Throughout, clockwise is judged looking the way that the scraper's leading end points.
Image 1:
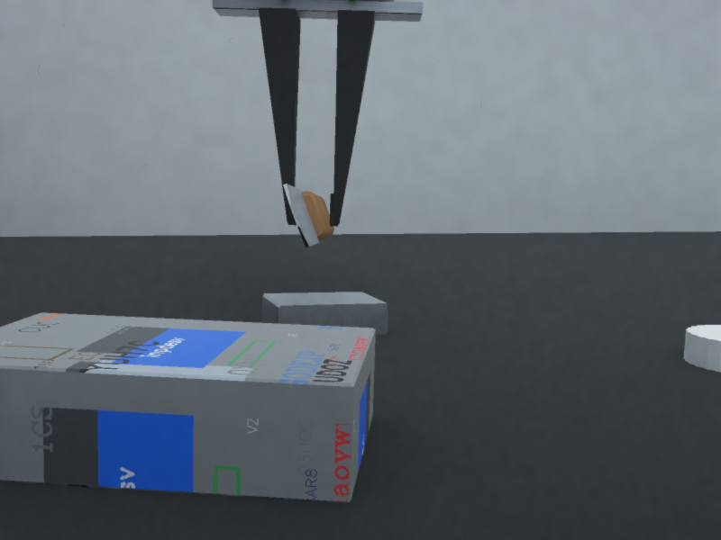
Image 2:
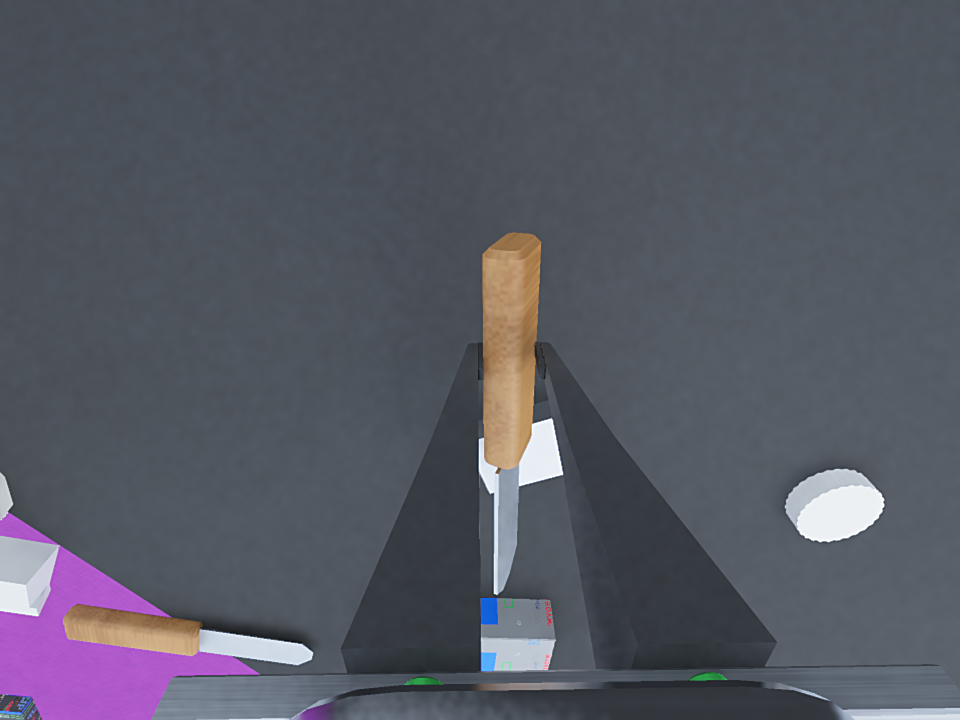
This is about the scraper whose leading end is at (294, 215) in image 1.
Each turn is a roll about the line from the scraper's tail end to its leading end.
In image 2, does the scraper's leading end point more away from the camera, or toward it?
away

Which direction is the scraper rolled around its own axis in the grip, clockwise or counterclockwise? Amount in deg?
clockwise, 21°

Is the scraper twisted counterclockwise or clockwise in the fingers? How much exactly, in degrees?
clockwise, 21°
